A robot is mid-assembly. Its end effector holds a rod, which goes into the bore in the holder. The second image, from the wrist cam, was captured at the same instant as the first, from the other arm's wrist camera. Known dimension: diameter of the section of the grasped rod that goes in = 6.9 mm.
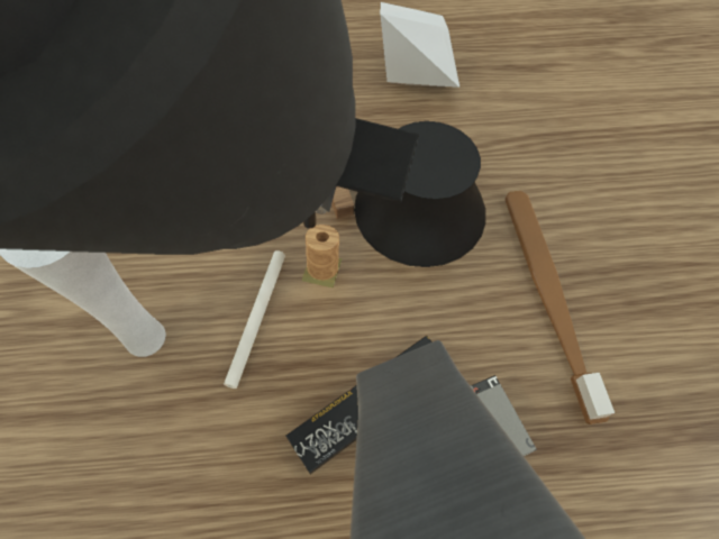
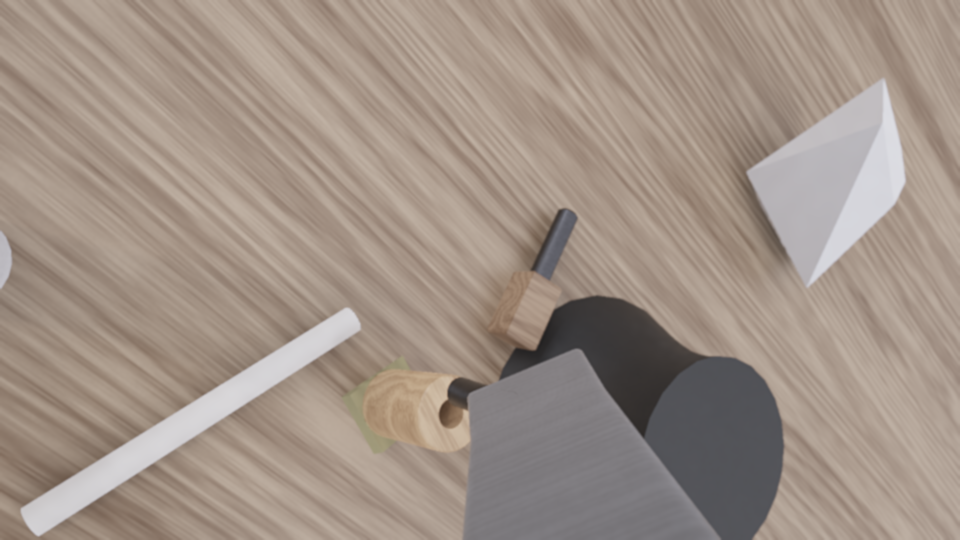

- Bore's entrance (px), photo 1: (322, 236)
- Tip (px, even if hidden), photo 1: (309, 224)
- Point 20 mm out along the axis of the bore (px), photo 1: (322, 212)
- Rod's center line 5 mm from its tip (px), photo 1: (309, 219)
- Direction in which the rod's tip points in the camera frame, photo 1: [-0.05, 0.47, 0.88]
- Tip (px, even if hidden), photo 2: (458, 391)
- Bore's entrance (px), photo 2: (451, 413)
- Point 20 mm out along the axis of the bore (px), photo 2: (502, 422)
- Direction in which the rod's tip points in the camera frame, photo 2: [-0.51, -0.02, 0.86]
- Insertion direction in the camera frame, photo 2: [-0.59, 0.08, 0.80]
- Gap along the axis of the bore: 7.9 mm
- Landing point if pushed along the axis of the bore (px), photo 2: (439, 388)
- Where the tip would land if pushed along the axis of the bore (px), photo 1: (310, 233)

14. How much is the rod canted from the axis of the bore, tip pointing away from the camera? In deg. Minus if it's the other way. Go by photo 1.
8

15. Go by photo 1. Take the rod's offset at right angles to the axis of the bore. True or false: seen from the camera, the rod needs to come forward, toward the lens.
True

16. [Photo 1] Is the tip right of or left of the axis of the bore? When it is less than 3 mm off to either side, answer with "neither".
Left

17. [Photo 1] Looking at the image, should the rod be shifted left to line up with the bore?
No

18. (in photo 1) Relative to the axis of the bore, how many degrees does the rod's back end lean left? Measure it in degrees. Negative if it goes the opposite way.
0
